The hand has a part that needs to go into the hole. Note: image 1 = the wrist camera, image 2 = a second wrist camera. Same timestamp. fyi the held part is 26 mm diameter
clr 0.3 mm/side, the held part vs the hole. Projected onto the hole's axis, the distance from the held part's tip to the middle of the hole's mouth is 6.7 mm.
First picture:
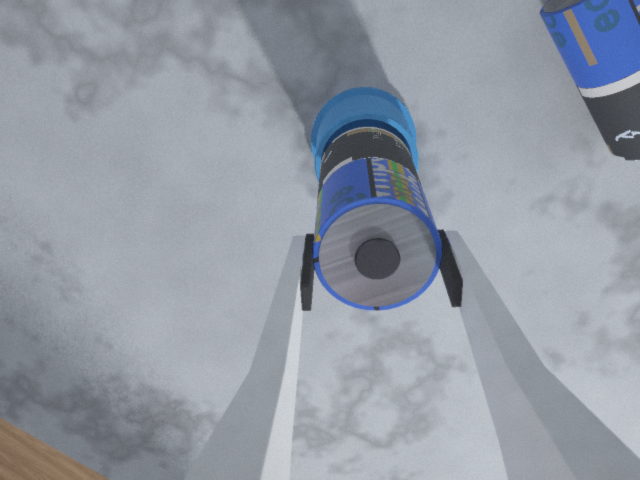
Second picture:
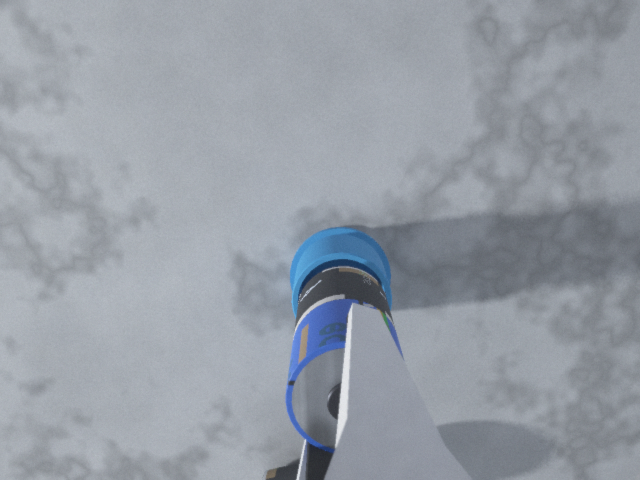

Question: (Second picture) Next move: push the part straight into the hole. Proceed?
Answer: Yes. It's lined up and straight, so slide it straight in.
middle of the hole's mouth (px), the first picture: [366, 164]
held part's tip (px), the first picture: [366, 172]
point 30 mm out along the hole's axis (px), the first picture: [371, 205]
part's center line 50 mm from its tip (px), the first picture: [377, 257]
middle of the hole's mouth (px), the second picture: [341, 301]
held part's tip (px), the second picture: [342, 308]
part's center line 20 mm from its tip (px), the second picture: [344, 338]
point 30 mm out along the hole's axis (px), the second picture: [344, 344]
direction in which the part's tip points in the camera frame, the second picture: [0.01, -0.25, 0.97]
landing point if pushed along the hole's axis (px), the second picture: [342, 300]
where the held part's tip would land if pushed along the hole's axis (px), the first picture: [365, 164]
